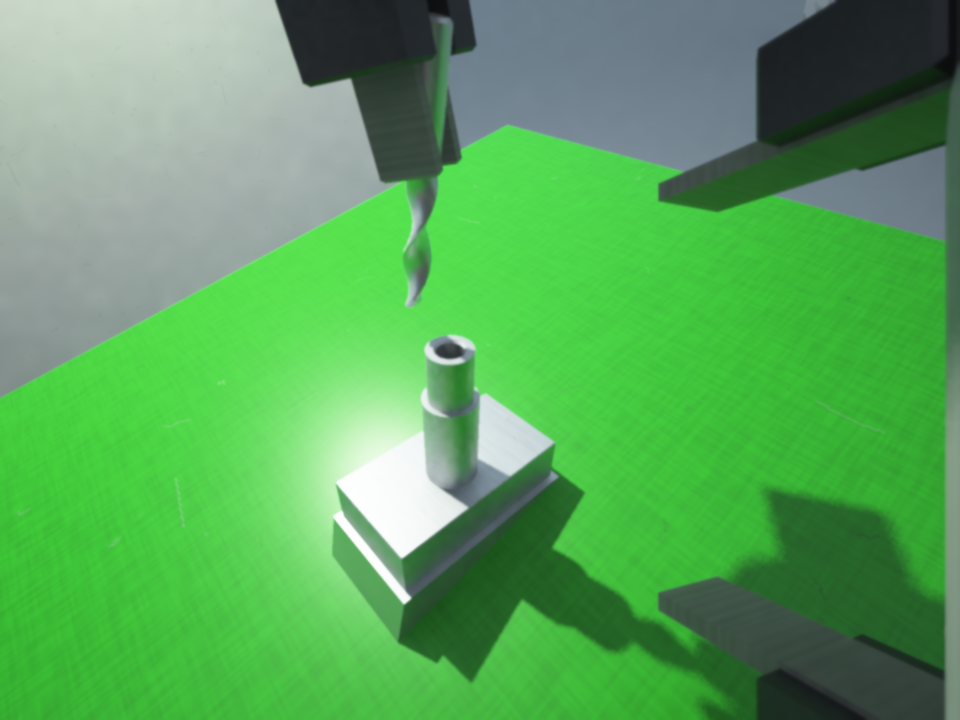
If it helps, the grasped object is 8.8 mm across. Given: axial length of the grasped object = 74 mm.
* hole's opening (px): (450, 349)
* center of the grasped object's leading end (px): (414, 300)
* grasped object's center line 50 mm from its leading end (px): (425, 132)
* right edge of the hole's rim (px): (464, 348)
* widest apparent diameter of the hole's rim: 29 px
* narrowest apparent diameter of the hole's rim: 17 px
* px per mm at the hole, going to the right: 3.2

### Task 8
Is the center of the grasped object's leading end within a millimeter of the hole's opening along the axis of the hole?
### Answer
no
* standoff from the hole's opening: 10.9 mm
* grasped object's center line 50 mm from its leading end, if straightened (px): (403, 128)
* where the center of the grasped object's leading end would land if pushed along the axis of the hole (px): (416, 330)

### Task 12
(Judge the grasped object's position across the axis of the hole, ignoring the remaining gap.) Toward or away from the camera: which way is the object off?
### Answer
Away from the camera

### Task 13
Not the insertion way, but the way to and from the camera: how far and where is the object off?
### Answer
11.6 mm too far from the camera

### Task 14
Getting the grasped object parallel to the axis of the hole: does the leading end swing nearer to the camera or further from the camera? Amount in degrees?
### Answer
nearer, 3°

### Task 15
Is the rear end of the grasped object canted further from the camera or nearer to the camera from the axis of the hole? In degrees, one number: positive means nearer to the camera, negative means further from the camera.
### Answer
3

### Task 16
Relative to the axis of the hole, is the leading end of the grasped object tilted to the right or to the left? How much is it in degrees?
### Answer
left, 6°
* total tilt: 7°
